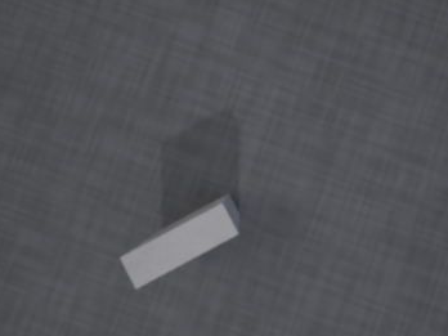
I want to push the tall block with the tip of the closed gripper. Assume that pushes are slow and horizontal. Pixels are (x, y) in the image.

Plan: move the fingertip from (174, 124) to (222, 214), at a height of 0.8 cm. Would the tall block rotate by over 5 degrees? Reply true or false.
true
